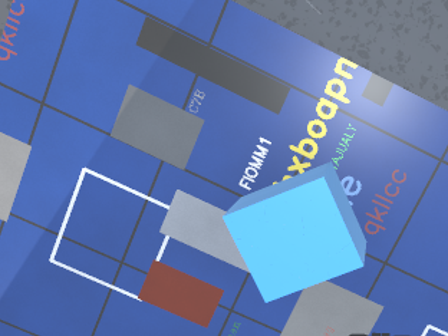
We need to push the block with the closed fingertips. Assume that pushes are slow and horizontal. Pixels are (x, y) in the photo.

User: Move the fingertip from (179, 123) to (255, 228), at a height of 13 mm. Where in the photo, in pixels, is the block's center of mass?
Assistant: (299, 230)

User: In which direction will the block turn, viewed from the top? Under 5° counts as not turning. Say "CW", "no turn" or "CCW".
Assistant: CCW
